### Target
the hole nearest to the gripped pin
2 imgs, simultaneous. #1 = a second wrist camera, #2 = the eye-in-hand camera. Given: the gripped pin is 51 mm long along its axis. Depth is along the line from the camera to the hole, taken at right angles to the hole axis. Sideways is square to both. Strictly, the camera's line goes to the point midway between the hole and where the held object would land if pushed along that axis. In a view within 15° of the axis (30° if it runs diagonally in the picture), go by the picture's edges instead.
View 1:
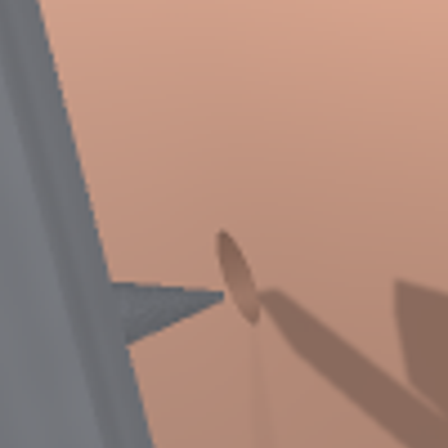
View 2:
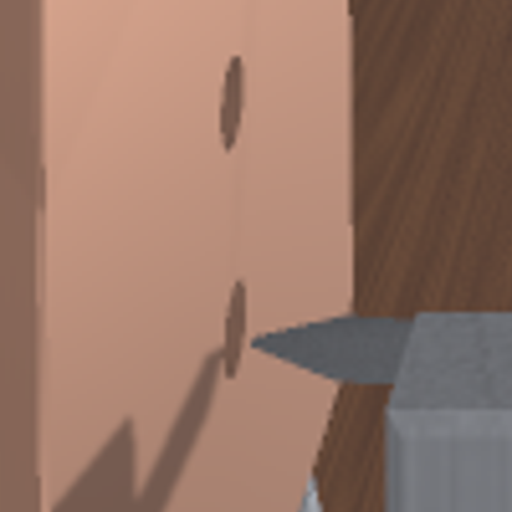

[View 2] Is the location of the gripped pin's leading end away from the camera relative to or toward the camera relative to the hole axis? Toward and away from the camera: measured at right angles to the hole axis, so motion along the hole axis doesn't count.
toward

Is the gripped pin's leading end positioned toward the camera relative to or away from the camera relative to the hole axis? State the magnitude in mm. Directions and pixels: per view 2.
toward, 1.8 mm

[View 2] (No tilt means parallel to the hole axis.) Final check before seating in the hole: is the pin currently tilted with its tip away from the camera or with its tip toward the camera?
It is tilted with its tip 7° toward the camera.

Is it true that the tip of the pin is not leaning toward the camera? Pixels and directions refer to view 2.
No

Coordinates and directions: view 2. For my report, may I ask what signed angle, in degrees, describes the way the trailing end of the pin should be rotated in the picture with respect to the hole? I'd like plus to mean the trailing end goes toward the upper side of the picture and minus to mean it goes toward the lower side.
+4°

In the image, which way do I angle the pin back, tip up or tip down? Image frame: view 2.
Tip down
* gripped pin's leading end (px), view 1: (222, 296)
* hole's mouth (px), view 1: (237, 277)
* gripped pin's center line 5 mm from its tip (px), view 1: (147, 308)
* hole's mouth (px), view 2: (235, 328)
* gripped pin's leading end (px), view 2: (252, 342)
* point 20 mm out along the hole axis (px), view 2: (490, 326)
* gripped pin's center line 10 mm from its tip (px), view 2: (382, 350)
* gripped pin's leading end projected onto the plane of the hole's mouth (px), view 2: (228, 342)
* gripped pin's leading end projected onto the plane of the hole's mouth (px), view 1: (249, 287)

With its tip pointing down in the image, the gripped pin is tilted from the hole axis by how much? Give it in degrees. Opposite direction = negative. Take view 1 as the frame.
8
